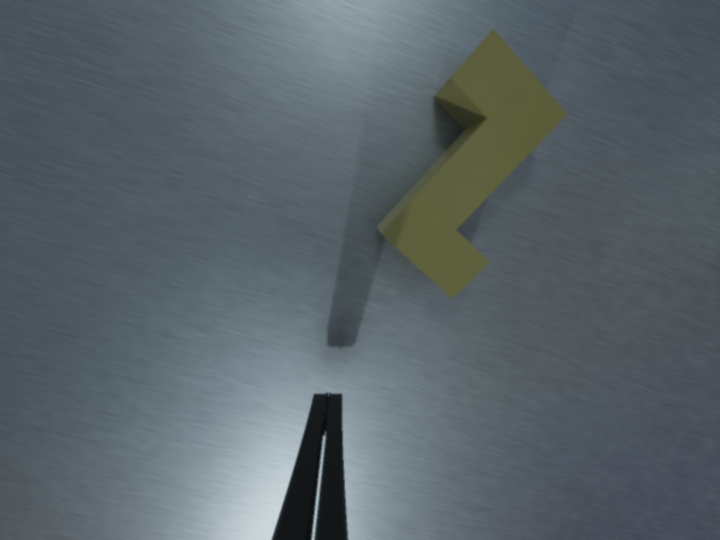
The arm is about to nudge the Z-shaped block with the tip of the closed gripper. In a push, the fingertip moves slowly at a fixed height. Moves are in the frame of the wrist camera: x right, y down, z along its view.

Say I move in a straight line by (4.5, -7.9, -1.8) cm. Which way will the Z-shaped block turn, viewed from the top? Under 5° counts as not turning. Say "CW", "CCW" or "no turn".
no turn
